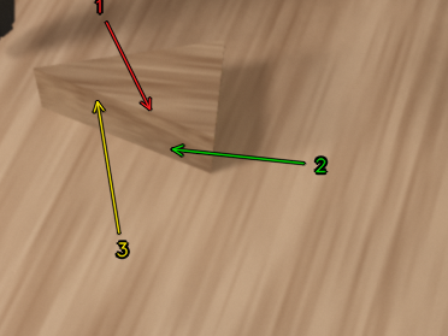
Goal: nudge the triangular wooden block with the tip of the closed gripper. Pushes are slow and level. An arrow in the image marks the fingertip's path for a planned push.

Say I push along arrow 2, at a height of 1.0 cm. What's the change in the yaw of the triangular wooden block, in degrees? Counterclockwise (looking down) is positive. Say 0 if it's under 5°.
-30
